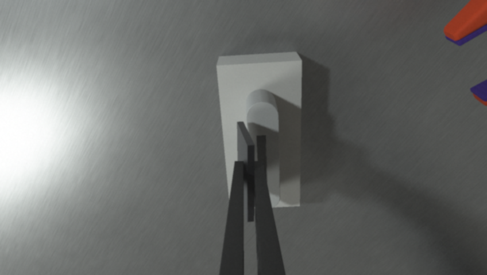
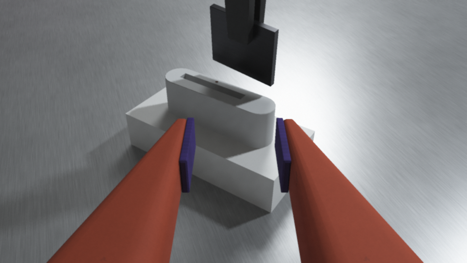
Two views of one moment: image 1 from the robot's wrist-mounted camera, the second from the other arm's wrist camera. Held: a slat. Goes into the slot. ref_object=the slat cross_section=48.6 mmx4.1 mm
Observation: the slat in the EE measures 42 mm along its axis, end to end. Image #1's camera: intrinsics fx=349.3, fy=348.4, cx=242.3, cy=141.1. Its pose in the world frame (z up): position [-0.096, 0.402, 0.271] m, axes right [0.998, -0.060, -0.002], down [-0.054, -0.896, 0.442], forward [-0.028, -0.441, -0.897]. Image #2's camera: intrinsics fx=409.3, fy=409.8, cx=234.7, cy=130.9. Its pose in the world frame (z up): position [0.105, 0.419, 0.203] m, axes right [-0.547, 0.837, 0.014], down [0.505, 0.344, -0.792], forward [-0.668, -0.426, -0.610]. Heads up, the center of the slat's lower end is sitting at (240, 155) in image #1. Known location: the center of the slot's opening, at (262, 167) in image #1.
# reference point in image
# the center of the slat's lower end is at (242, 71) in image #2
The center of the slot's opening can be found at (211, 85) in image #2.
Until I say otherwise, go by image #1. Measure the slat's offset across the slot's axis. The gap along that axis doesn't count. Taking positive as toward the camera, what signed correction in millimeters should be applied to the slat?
-15 mm
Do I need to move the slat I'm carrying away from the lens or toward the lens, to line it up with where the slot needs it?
I need to move it away from the lens.
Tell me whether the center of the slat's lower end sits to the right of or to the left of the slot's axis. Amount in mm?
15 mm left
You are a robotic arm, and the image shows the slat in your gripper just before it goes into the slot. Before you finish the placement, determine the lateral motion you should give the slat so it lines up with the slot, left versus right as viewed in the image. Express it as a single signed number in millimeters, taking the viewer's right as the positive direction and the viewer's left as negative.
+15 mm
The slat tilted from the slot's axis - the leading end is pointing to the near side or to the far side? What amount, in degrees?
5° to the far side
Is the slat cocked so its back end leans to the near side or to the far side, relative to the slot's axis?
Near side
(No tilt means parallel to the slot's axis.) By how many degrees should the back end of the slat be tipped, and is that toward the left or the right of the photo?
9°, toward the left.
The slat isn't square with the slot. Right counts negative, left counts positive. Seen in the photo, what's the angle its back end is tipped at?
-9°
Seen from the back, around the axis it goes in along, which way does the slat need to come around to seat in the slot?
Counterclockwise
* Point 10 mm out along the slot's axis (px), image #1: (263, 175)
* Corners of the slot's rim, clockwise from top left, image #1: (256, 135), (265, 135), (268, 196), (259, 197)
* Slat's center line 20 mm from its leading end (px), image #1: (244, 168)
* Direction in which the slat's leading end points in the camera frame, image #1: [-0.15, -0.36, 0.92]
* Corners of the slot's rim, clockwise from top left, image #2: (179, 76), (185, 73), (245, 94), (240, 99)
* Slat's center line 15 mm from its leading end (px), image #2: (242, 53)
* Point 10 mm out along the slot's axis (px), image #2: (211, 72)
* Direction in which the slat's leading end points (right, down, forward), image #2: [0.00, 0.68, 0.74]
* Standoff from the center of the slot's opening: 9 mm
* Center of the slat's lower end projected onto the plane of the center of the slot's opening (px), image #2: (242, 83)
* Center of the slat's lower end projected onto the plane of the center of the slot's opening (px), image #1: (240, 149)
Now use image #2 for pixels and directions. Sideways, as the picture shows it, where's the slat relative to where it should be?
Too far right
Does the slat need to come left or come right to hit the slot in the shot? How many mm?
Left, 21 mm
